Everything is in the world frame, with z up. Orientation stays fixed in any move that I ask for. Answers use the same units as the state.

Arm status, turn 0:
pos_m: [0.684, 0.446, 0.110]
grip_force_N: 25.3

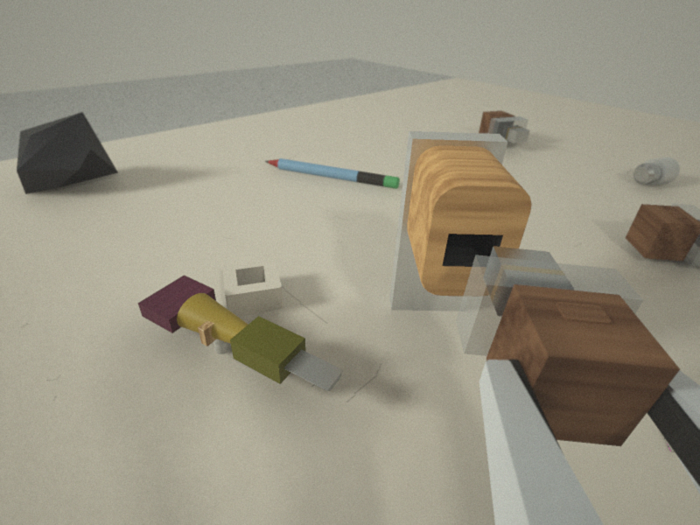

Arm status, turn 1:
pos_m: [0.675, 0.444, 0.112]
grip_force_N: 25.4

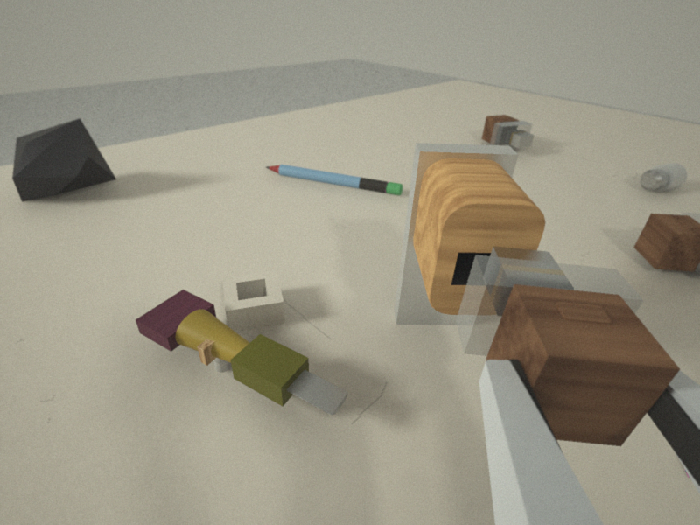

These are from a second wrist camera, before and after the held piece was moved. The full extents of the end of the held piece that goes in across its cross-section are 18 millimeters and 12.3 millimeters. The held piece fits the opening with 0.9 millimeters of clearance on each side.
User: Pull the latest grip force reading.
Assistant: 25.4 N
